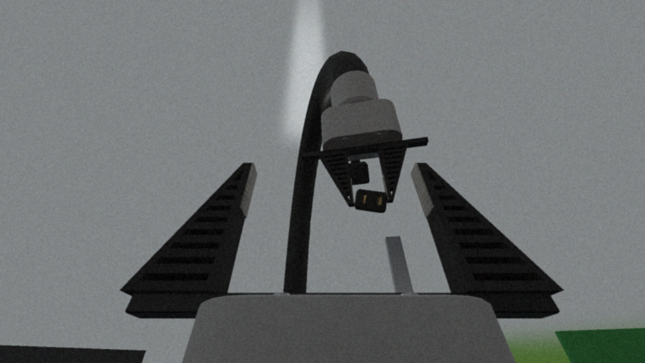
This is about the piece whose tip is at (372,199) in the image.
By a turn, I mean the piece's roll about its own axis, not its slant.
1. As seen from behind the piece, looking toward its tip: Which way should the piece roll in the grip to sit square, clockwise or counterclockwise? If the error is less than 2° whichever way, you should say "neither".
clockwise
